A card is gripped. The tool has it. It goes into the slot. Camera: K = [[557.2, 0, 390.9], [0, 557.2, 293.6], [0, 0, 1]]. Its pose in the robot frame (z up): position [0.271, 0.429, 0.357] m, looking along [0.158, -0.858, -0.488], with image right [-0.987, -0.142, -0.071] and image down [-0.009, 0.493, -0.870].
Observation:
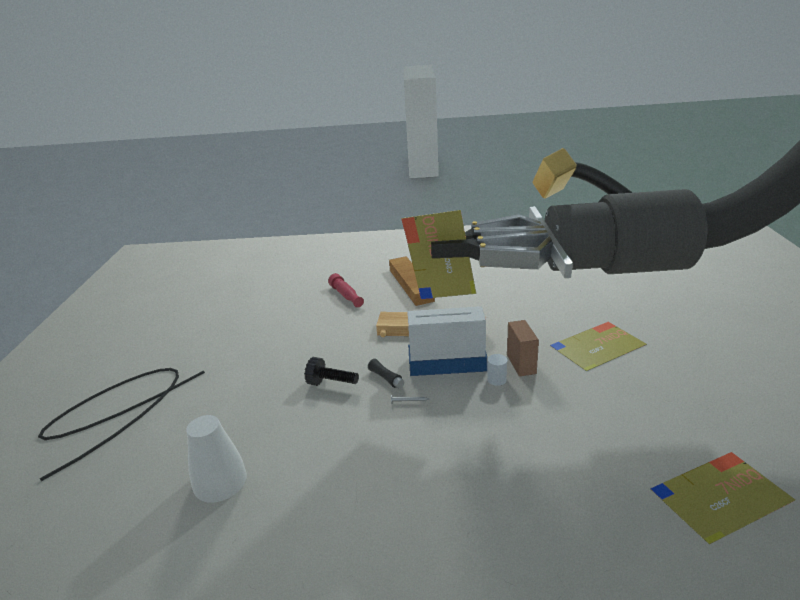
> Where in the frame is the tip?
(448, 296)
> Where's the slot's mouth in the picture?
(443, 314)
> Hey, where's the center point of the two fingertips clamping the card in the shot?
(430, 246)
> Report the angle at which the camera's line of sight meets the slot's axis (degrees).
58 deg
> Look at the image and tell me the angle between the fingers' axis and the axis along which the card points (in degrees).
99 deg
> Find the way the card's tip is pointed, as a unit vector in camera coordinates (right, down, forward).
[0.23, 0.85, 0.48]
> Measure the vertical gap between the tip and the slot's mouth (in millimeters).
29.6 mm
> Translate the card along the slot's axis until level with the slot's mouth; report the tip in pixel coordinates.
(449, 322)
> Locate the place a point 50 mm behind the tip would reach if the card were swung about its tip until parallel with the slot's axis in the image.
(447, 248)
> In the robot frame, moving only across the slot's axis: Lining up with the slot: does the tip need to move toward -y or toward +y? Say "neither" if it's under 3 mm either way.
-y
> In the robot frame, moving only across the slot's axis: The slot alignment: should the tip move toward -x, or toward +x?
+x
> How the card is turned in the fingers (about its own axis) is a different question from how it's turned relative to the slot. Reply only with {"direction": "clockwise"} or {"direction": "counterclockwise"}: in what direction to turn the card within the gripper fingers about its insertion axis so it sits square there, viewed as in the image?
{"direction": "counterclockwise"}
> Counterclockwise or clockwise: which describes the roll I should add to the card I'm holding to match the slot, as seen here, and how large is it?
Counterclockwise, 13°.
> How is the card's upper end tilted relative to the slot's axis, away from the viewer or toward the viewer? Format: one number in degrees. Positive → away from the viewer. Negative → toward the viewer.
-1
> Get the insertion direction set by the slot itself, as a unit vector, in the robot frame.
[0.00, 0.00, -1.00]
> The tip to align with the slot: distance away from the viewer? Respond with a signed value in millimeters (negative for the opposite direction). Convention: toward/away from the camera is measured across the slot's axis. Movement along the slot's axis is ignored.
+14.7
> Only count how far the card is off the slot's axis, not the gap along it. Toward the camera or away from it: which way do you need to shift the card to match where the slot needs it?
Away
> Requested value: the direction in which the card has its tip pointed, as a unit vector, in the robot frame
[-0.16, -0.03, -0.99]
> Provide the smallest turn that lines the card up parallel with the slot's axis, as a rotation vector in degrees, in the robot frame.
[1, -9, 0]
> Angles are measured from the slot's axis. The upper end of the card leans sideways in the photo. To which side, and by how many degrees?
Left, 9°
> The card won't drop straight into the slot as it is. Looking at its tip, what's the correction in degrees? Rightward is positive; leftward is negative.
-9°
